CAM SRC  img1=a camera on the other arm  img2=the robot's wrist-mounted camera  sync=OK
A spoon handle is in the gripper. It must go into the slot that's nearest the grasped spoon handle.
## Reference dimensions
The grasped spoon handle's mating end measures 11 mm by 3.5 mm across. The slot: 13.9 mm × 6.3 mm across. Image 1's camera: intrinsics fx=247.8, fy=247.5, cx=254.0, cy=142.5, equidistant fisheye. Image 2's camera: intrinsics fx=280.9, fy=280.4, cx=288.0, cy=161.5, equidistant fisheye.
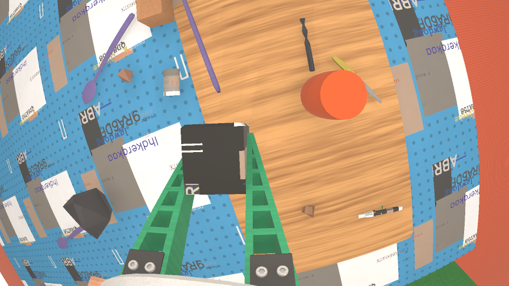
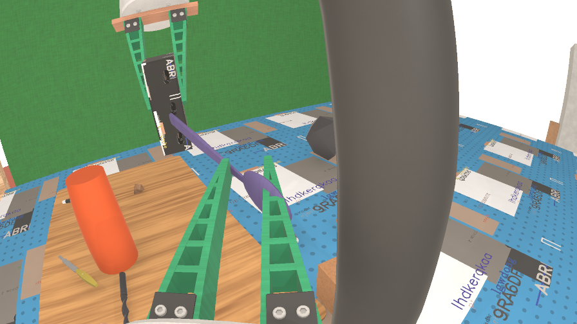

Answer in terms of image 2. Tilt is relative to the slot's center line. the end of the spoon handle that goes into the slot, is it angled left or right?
left

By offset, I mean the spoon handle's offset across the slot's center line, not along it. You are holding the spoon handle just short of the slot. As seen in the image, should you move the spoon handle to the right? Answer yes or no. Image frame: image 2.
Yes

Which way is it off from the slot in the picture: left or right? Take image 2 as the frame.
Left

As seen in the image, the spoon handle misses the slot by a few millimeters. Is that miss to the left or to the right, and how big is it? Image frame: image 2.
To the left, 2.6 mm
